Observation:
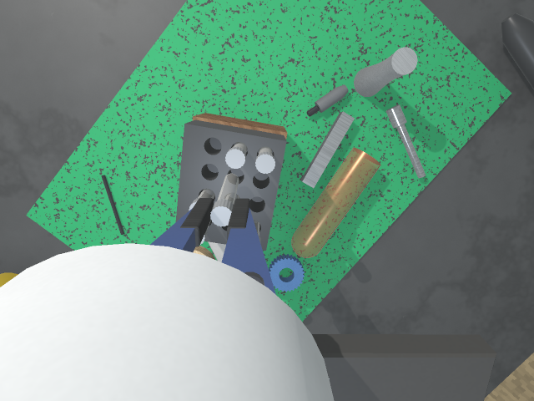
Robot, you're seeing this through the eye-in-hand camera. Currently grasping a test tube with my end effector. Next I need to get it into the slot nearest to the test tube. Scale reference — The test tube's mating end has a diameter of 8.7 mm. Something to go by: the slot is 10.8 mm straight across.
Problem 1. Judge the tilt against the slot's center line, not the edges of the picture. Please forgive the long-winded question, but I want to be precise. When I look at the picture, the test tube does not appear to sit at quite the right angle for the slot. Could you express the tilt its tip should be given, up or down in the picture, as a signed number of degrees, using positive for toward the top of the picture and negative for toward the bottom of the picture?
-7°
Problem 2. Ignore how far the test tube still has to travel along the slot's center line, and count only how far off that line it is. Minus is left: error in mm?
-2 mm
